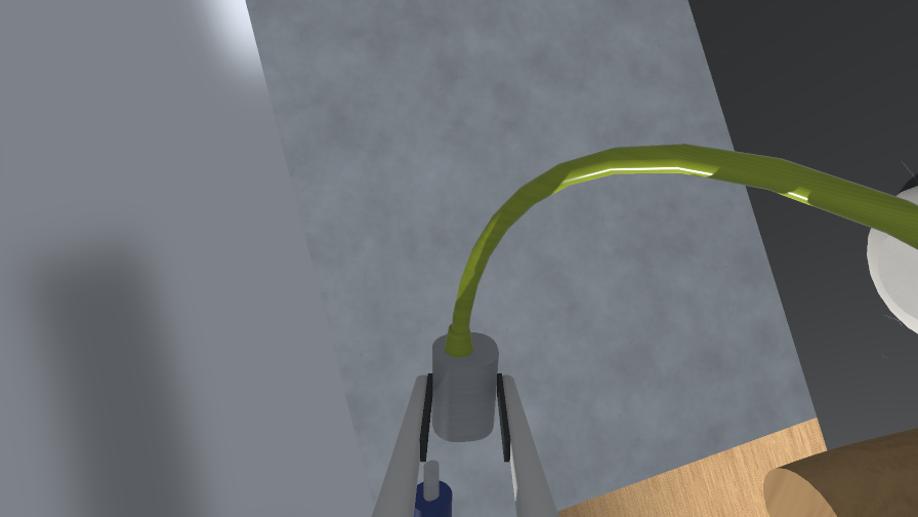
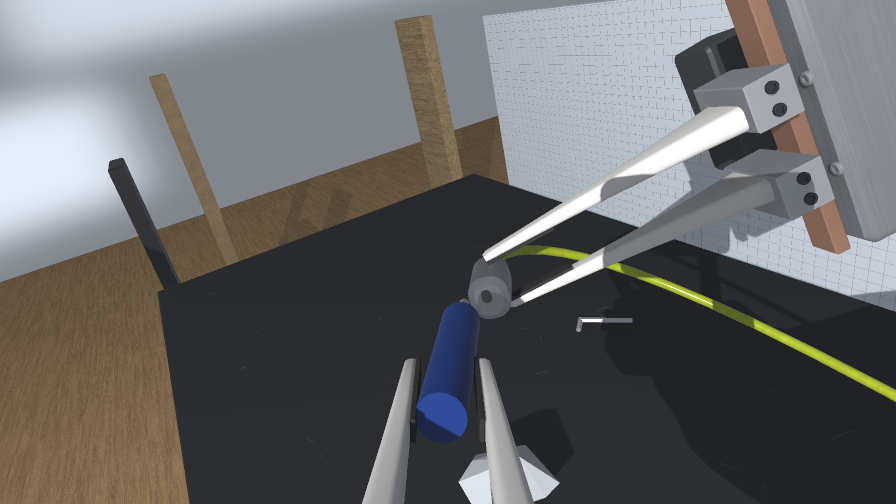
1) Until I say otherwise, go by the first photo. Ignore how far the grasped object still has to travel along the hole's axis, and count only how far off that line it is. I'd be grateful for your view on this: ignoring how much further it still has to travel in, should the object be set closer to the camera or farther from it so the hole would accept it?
closer
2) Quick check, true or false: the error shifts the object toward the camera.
False
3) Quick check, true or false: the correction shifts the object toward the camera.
True
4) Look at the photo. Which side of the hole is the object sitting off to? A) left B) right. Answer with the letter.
A
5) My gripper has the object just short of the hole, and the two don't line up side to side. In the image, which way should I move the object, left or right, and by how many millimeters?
Right, 6.6 mm
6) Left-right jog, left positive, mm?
-6.6 mm
